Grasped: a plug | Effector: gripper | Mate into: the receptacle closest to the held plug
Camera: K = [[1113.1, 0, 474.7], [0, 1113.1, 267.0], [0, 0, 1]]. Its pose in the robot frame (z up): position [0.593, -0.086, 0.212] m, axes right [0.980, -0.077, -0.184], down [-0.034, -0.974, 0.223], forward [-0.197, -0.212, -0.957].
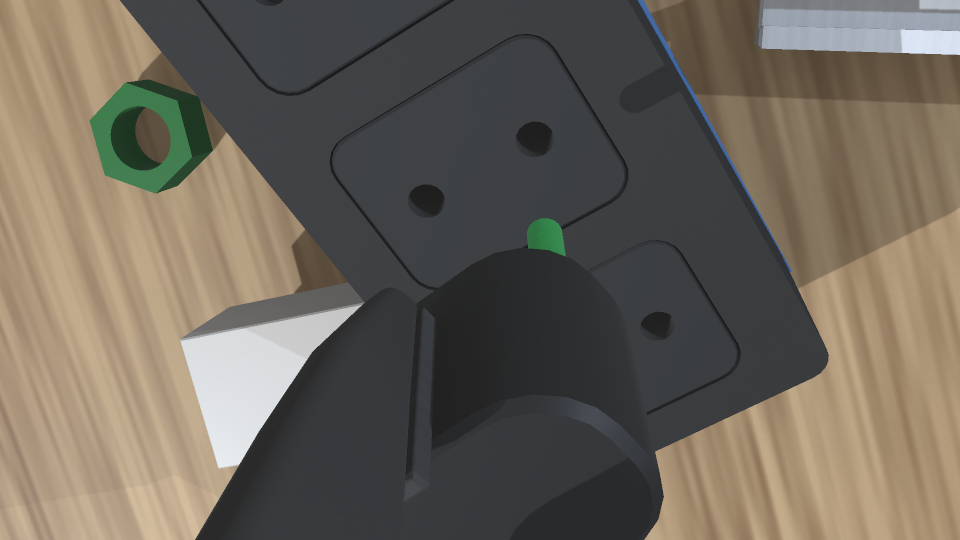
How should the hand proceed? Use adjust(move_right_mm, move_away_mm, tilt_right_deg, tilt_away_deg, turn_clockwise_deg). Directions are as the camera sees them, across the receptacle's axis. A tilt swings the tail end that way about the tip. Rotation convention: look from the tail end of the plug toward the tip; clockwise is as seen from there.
adjust(-0.3, -0.3, 0, 0, 7)
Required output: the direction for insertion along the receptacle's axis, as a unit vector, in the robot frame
[-0.16, 0.32, -0.93]
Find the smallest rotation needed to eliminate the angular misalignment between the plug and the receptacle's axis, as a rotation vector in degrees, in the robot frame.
[0, 0, 0]
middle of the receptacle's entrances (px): [479, 170]
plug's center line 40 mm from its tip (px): [489, 490]
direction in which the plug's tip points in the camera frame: [-0.01, -0.51, 0.86]
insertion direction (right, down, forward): [-0.01, -0.51, 0.86]
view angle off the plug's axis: 31°
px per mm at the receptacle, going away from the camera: 6.1
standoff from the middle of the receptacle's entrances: 29.1 mm
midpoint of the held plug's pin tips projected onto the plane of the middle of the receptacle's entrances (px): [482, 172]
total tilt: 0°
